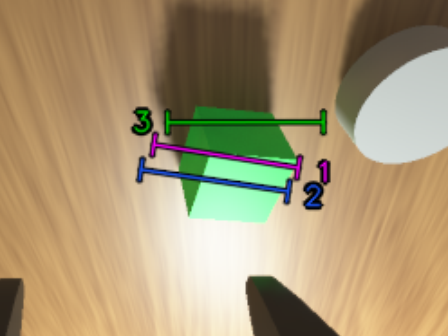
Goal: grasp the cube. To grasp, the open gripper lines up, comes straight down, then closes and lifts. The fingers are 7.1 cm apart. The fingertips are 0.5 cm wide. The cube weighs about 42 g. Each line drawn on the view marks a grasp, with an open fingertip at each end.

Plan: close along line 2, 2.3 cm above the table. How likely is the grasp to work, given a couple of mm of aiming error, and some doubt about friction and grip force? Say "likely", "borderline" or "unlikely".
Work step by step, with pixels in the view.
Open fingertips: [141, 169] and [288, 191]
Way in: clear.
The fingers overlap it by 1.3 cm from their tips.
Width at the pads: 3.5 cm
Once gripped, the pads press on it head-on.
Weight: about 42 g
Center of mass: [230, 165], 0.6 cm horizontally from the middle of where it's gripped
The pads can hold that.
Answer: likely
